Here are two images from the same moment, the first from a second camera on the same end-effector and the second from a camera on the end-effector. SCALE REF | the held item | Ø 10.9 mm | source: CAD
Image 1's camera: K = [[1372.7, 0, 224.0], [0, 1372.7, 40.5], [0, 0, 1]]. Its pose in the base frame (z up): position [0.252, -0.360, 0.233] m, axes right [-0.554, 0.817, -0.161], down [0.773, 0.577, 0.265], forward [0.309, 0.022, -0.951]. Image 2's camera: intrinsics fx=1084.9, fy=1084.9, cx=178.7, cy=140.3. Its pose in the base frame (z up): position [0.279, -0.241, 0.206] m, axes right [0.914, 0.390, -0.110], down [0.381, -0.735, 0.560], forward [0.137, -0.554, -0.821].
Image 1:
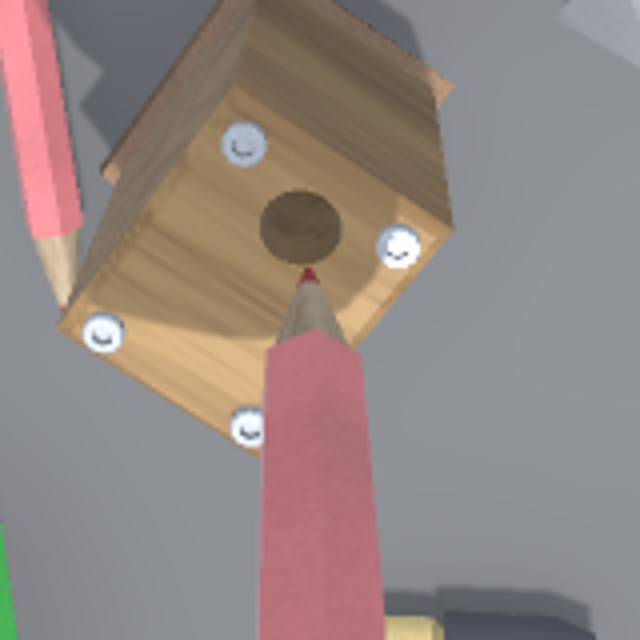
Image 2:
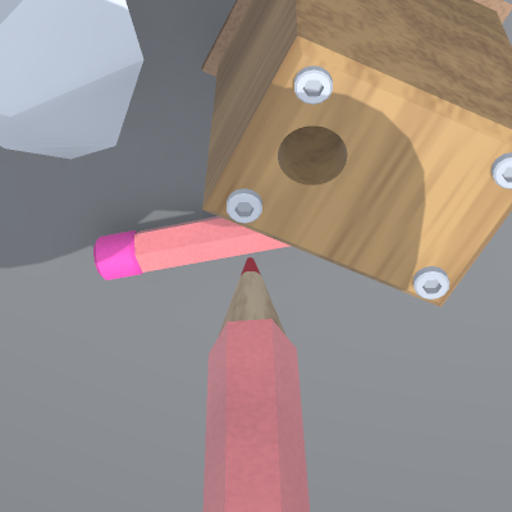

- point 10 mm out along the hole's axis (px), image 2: (314, 188)
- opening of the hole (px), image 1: (300, 228)
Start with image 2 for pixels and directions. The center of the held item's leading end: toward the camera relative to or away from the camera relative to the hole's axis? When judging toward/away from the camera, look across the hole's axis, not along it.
toward
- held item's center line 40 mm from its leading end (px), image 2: (255, 465)
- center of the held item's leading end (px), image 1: (308, 270)
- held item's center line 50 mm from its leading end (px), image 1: (317, 590)
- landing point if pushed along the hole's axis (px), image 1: (317, 166)
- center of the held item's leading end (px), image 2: (250, 260)
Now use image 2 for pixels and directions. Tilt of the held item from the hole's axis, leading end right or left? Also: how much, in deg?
left, 2°
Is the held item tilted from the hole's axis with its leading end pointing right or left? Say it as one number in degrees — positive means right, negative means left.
-2
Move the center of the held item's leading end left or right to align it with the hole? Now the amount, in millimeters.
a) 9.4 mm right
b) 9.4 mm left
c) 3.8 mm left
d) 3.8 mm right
a
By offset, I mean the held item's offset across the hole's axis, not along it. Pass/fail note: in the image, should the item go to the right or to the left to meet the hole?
To the right
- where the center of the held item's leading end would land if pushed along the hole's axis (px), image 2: (254, 151)
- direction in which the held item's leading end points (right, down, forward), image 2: [0.05, -0.45, 0.89]
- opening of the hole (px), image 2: (312, 156)
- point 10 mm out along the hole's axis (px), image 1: (297, 262)
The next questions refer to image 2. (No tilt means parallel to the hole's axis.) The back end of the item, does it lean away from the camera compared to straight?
No
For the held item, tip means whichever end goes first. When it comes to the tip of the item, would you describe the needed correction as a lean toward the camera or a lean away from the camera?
Toward
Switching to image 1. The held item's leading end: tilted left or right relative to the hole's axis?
left
